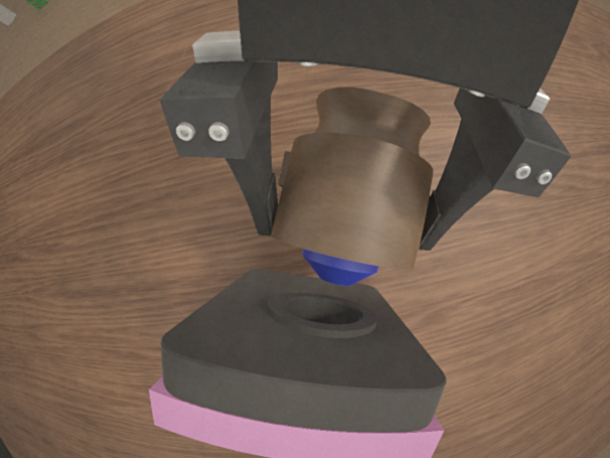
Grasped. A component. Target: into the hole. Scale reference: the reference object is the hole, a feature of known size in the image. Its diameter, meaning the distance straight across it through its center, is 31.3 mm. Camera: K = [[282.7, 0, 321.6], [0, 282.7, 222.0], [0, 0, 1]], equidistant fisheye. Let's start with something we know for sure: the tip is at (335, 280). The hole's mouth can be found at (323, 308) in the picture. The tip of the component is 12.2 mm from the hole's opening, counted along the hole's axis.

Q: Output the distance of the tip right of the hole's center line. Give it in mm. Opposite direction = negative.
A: 3
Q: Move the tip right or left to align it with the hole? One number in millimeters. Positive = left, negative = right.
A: 3
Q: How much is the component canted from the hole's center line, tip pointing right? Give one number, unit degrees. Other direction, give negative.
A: -4
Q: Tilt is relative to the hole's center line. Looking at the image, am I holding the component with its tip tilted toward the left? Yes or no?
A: Yes
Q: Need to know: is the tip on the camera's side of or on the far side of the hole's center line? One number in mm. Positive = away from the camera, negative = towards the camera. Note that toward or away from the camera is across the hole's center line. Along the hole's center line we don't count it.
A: 1
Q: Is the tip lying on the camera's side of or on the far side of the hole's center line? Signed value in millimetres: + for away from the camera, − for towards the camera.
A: 1
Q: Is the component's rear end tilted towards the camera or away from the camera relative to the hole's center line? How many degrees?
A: Away, 1°
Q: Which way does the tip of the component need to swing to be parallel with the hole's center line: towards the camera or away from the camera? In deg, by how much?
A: Away, 1°
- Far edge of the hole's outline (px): (325, 298)
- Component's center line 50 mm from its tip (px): (362, 160)
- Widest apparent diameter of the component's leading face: 33 px
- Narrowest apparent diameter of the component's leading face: 6 px
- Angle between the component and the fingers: 55°
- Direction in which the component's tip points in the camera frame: [-0.22, 0.98, 0.00]
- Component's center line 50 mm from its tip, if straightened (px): (353, 158)
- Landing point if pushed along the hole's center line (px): (331, 309)
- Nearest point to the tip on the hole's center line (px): (327, 280)
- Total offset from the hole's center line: 3 mm
